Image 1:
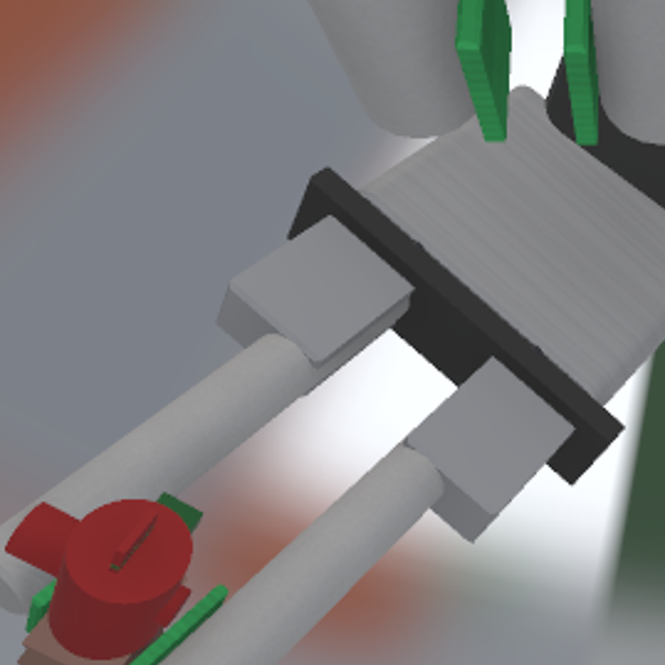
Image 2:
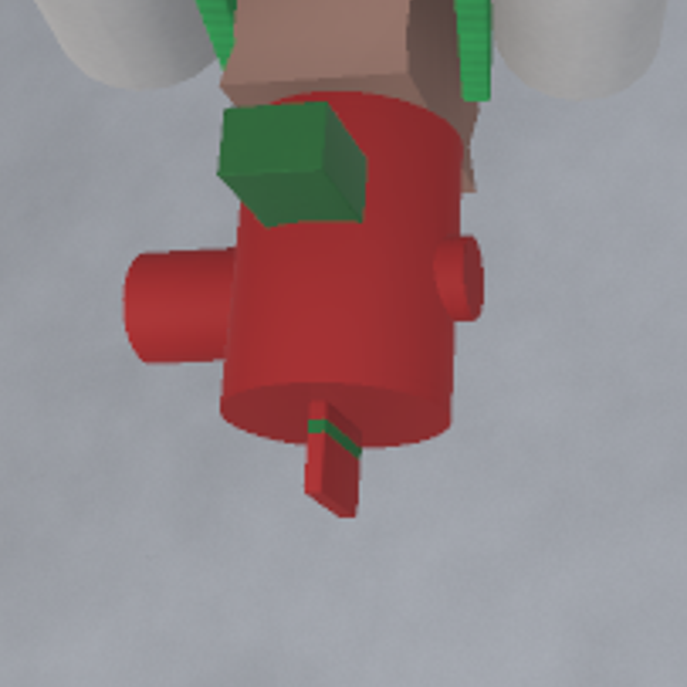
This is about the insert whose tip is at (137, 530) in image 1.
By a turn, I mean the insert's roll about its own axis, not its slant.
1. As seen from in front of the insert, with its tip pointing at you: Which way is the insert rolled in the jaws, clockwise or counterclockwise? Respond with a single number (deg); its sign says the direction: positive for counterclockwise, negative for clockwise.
12
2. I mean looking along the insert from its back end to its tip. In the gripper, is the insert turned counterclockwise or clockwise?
Clockwise
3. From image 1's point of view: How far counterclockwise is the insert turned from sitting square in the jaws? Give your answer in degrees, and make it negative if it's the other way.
12
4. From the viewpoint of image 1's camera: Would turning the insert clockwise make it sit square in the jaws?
Yes
